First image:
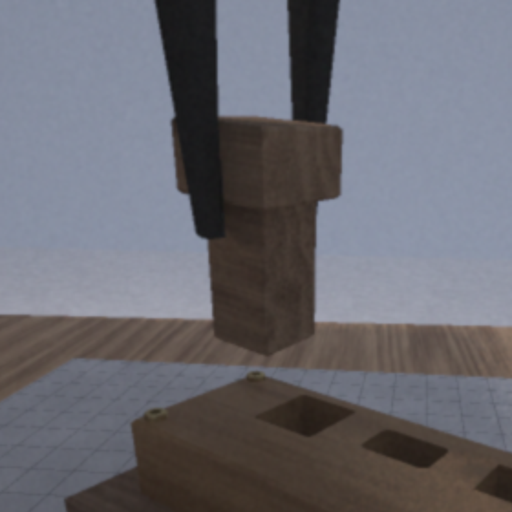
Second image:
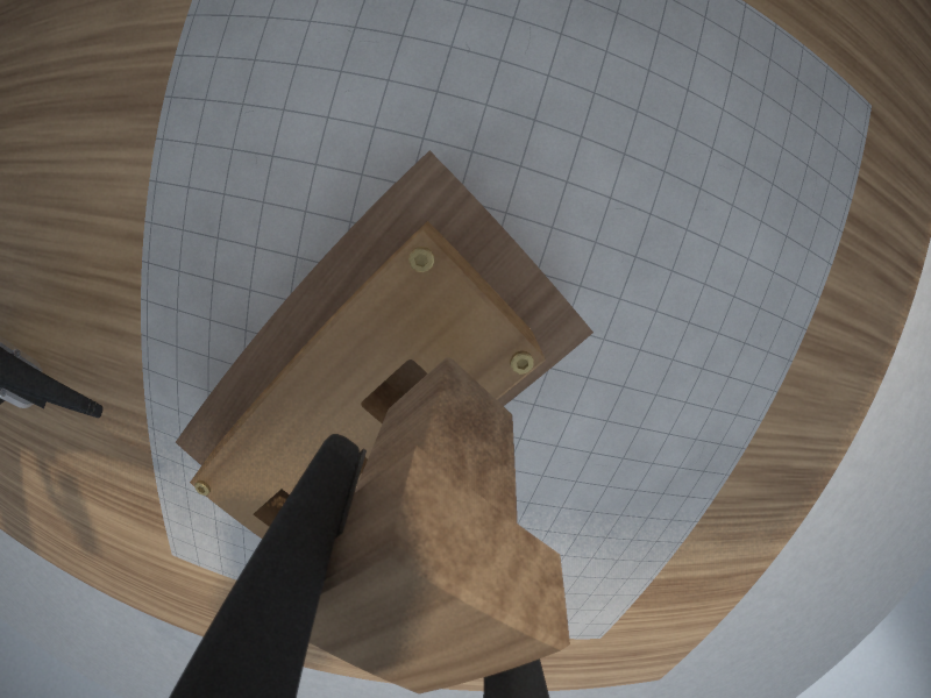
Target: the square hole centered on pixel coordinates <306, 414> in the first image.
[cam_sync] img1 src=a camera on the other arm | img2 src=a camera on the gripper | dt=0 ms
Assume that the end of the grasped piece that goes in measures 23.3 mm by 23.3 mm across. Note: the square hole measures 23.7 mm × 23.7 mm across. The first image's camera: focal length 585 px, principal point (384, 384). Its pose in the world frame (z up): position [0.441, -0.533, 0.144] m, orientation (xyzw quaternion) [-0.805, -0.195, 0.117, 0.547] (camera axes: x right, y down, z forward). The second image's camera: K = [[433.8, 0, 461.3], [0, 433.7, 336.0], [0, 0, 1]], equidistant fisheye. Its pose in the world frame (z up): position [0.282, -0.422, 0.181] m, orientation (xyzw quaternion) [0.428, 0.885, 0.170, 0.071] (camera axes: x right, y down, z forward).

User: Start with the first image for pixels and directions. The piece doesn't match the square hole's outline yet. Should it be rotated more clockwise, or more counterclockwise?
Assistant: It should be rotated more clockwise.
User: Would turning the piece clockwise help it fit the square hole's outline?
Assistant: Yes.
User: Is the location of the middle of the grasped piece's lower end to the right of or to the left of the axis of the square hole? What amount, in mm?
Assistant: left, 12.0 mm
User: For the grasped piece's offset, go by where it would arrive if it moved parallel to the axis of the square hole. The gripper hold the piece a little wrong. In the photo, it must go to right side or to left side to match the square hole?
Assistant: Right side
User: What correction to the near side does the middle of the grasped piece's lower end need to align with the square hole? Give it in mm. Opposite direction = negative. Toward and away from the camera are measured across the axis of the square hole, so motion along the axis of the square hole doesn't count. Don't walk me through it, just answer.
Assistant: 11.8
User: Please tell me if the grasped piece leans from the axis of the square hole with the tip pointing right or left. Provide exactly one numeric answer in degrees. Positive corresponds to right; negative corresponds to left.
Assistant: -2
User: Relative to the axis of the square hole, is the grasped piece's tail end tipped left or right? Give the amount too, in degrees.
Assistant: right, 2°
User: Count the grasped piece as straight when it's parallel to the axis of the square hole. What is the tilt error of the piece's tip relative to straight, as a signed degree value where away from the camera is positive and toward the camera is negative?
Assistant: +5°
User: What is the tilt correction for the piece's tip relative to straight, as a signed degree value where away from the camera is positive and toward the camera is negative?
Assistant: -5°
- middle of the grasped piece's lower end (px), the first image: (265, 337)
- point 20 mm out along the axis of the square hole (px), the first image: (304, 355)
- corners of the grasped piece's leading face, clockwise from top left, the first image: (217, 338), (263, 321), (311, 336), (266, 356)
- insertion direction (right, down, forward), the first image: [-0.02, 0.93, 0.37]
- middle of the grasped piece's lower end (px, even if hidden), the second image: (449, 412)
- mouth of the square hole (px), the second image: (411, 406)
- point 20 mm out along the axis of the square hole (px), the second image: (405, 442)
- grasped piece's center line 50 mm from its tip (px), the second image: (420, 572)
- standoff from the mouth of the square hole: 22.4 mm
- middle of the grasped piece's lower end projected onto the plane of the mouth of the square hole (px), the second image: (450, 373)
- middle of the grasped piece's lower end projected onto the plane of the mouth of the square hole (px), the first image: (268, 401)
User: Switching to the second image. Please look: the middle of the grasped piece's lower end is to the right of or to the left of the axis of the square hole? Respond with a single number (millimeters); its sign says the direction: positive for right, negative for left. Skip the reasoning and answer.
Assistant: 10.9
